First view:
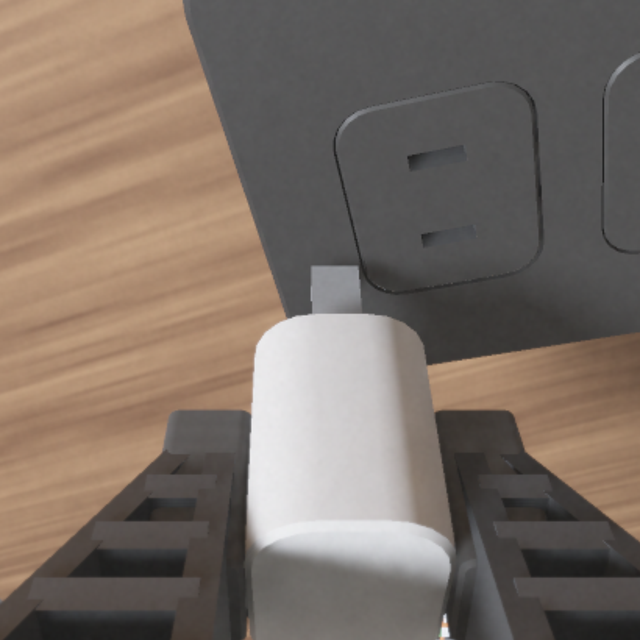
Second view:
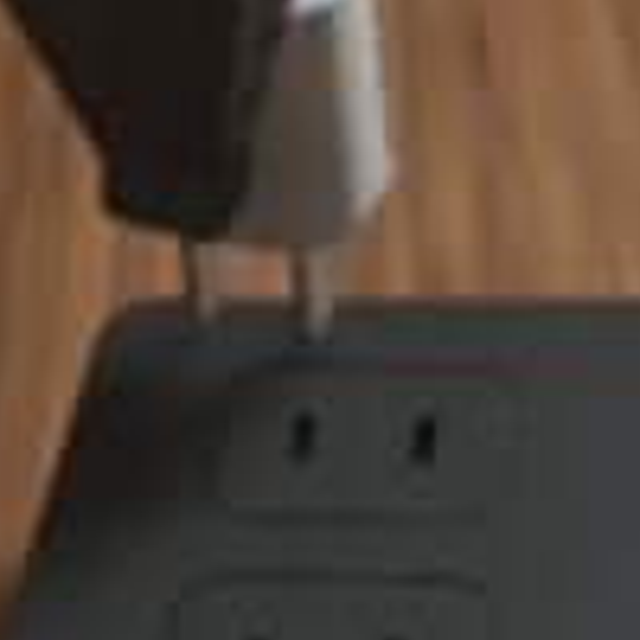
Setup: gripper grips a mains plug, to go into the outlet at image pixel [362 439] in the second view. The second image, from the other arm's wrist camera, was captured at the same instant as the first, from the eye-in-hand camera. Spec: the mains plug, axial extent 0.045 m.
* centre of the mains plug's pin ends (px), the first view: (333, 303)
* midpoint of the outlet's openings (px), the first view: (443, 198)
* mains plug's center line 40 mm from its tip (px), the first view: (345, 563)
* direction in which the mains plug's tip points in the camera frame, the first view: [0.00, -0.66, 0.75]
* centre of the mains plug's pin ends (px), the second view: (262, 317)
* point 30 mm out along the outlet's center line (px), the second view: (335, 198)
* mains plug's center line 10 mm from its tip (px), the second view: (252, 242)
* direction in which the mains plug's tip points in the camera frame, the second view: [0.08, 0.82, 0.56]
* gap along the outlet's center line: 2 mm
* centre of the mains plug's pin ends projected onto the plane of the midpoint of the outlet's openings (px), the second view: (265, 334)
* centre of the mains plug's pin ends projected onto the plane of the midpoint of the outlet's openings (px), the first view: (332, 292)
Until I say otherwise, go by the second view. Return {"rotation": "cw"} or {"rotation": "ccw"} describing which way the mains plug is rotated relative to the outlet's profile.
{"rotation": "cw"}
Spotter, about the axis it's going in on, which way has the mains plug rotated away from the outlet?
Clockwise
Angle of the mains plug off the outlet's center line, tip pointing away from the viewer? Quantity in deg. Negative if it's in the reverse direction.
0
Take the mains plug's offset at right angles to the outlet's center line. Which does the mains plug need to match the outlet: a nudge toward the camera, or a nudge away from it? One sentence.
It needs a nudge toward the camera.
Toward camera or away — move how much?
20 mm toward the camera.
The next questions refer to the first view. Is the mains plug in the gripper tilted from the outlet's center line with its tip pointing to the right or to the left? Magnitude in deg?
0°
